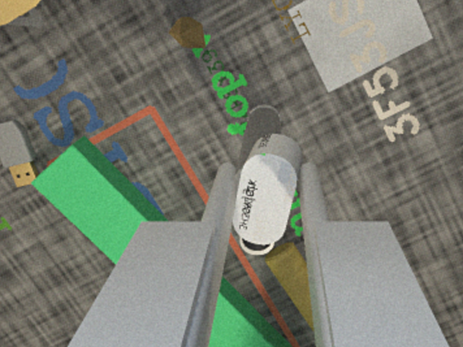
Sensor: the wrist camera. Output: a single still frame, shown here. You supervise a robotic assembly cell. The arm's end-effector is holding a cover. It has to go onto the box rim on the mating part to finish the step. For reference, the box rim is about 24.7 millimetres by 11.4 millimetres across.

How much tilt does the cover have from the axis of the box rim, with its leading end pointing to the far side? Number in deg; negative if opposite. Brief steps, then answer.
If it were straight, the cover would be seen about 18° from end-on
It's seen about 25° from end-on
Its tail end leans 25 - 18 = 7° to the far side, so its leading end points to the near side
Answer: -7
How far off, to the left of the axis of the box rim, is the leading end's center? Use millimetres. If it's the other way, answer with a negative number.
-4.1
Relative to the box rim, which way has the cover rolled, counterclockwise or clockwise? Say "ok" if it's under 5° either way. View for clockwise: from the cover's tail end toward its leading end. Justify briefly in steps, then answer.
Across its leading end, its midline runs from (248, 171) to (297, 183)
Matched to the box rim, that would run from (247, 176) to (297, 178)
So it's rolled about 12° clockwise
Answer: Clockwise
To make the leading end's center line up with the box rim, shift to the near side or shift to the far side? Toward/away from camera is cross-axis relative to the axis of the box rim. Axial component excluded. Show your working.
Leading end at (272, 177), box rim at (256, 220)
Gap along the axis ≈ 2.3 mm
Pushed straight on, it lands at (272, 175)
Its miss has a component of 46.4 px to the near side
Scale that way ≈ 2.93 px/mm
Offset = 46.4 / 2.93 = 15.8 mm
Answer: Far side
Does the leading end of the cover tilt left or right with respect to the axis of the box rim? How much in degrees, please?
8° right
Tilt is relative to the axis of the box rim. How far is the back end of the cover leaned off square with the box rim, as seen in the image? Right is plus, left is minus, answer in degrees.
-8°
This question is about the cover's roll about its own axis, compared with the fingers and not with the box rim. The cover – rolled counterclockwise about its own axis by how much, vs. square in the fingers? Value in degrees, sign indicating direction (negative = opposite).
-12
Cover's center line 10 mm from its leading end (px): (267, 191)
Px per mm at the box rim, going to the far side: 2.8
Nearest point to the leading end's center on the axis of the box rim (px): (256, 223)
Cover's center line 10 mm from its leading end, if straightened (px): (272, 188)
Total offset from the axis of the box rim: 16.4 mm
